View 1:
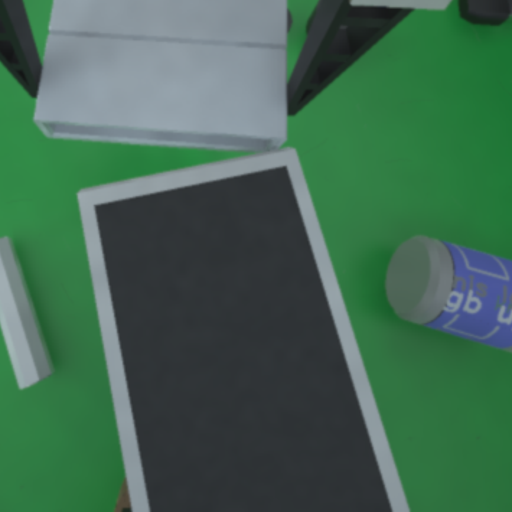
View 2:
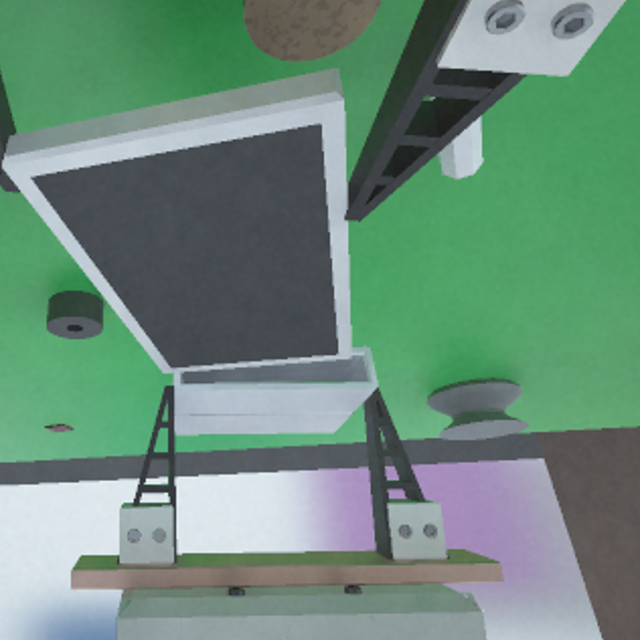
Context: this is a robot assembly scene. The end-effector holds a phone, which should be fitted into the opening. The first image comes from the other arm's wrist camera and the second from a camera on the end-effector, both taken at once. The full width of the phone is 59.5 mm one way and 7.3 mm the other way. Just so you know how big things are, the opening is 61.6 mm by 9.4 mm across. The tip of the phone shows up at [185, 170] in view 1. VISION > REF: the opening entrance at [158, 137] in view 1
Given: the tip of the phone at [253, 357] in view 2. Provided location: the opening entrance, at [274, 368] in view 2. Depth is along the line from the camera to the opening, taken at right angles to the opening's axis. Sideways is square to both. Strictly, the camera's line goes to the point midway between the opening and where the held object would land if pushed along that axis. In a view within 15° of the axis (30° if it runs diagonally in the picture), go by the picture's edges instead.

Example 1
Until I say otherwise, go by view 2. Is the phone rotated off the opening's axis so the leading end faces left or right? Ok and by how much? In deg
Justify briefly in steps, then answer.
Leading end at [253, 357]
50 mm back along its center line: [223, 279]
If it were straight, that would be at [283, 277]
The difference has a component of 54.4 px left
At about 4.07 px/mm, that's 54.4 / 4.07 = 13.4 mm
Its rear end leans asin(13.4 / 50) = 16° that way, so its leading end points right
=> right, 16°

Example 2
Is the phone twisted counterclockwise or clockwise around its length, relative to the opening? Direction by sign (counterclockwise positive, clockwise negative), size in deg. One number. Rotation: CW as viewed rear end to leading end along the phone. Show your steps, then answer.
Across its leading end, its midline runs from [167, 364] to [346, 349]
Matched to the opening, that would run from [167, 367] to [346, 345]
So it's rolled about 3° clockwise
=> -3
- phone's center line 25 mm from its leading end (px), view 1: [208, 261]
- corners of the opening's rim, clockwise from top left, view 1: [45, 124], [274, 140], [265, 151], [54, 135]
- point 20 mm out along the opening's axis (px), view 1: [152, 208]
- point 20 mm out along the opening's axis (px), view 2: [286, 343]
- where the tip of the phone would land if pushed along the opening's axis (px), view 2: [249, 367]
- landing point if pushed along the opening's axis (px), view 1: [187, 140]
